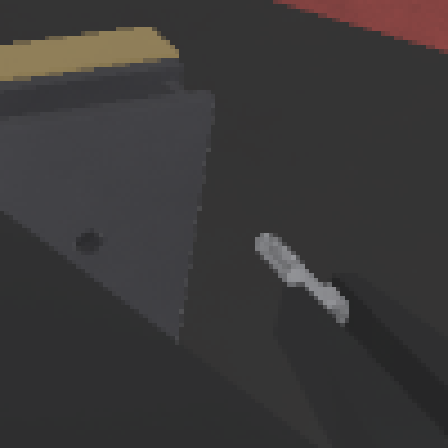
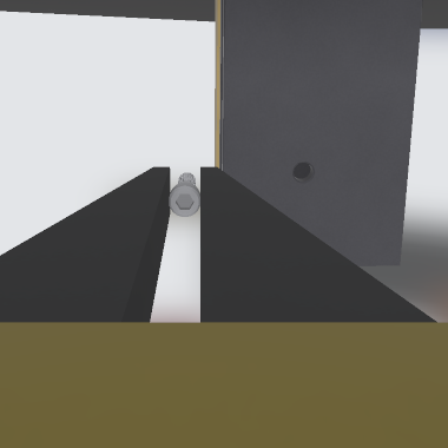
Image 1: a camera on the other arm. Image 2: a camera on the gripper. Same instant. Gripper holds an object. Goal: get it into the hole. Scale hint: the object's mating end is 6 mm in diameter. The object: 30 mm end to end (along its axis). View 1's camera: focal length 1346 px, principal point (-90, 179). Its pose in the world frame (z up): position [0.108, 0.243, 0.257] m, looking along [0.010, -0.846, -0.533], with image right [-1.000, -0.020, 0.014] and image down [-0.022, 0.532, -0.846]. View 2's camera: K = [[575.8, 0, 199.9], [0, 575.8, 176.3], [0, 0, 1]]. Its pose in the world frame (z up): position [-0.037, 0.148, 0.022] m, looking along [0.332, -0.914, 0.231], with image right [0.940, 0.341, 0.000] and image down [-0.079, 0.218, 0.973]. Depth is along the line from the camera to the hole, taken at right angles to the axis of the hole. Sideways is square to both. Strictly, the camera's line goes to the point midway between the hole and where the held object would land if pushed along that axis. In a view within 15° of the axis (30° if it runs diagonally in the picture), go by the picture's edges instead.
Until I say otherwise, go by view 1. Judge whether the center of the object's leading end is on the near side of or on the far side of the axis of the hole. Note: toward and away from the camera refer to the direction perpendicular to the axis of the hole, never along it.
Far side
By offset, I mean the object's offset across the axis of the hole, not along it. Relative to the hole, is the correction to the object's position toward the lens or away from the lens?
Toward the lens
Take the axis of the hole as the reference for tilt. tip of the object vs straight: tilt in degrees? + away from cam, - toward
-2°
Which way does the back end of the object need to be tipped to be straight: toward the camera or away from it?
The back end needs to be tipped toward the camera.
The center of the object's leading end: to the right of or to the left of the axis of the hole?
Right
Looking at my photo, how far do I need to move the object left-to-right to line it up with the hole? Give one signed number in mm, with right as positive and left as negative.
-33 mm
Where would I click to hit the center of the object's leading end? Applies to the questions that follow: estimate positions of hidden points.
(264, 241)
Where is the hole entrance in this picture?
(89, 244)
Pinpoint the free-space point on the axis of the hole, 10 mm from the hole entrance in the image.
(106, 267)
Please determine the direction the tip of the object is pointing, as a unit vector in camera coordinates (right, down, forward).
[-0.32, -0.54, 0.78]
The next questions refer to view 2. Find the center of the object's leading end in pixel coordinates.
(187, 180)
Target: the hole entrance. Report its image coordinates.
(303, 172)
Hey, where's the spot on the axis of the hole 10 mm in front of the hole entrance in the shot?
(309, 178)
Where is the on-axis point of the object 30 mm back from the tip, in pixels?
(184, 201)
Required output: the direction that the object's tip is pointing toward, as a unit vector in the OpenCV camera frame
[0.00, -0.20, 0.98]
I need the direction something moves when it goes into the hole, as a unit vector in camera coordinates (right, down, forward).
[-0.02, -0.23, 0.97]
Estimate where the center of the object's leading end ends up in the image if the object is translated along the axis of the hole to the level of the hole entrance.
(187, 173)
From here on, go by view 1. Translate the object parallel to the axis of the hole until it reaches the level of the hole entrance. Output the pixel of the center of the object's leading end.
(242, 217)
